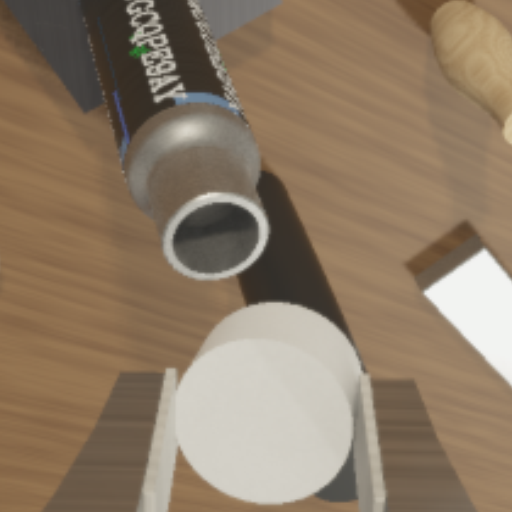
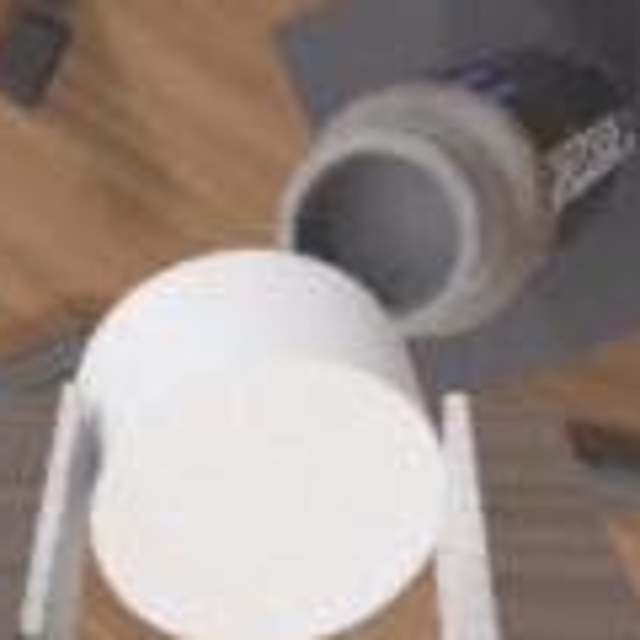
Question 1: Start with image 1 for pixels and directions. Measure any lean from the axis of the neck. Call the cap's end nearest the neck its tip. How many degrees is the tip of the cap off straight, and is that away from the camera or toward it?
28°, away from the camera
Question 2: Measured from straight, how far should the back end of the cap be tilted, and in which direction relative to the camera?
28°, away from the camera
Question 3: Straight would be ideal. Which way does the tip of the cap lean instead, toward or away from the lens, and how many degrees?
Away from the lens, 28°
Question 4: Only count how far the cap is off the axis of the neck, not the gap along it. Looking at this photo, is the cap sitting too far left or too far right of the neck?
It's sitting too far right.
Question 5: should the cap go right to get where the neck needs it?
no
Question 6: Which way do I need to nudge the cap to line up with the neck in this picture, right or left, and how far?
Left, 2 mm
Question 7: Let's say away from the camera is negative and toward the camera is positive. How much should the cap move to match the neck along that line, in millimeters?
-6 mm
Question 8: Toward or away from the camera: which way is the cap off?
Toward the camera
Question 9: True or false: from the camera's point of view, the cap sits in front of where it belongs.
True
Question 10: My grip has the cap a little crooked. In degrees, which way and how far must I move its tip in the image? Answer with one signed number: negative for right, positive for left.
17°
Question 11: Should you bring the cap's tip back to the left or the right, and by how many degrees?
The left, 17°
